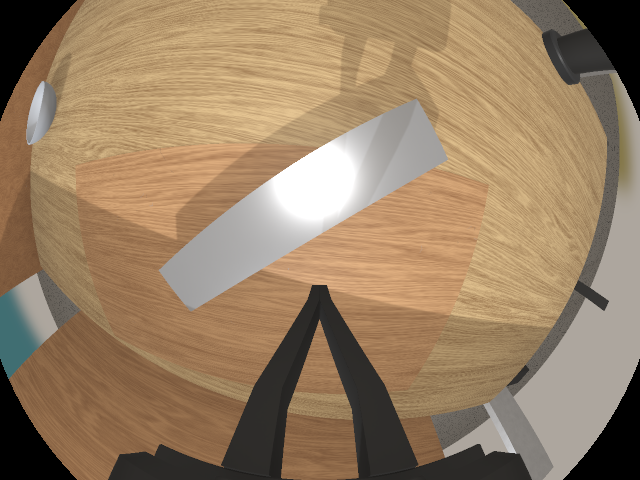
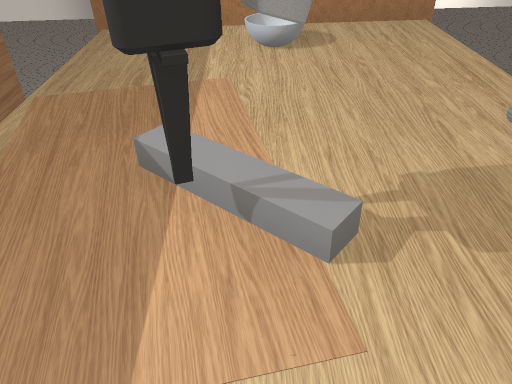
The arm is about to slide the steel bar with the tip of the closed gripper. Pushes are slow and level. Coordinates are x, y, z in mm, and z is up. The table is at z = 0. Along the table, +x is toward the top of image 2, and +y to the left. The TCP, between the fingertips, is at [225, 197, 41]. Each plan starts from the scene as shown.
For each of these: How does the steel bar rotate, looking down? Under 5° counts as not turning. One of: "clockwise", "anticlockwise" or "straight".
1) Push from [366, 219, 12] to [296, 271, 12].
anticlockwise
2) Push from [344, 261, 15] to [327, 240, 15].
straight
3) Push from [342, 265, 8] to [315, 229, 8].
straight
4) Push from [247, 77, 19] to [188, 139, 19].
clockwise
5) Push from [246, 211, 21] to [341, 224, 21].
clockwise
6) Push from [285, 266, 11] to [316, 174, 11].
clockwise
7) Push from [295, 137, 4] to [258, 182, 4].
anticlockwise
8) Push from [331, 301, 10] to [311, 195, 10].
clockwise
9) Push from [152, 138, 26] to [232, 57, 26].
anticlockwise
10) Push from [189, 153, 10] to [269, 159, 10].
anticlockwise
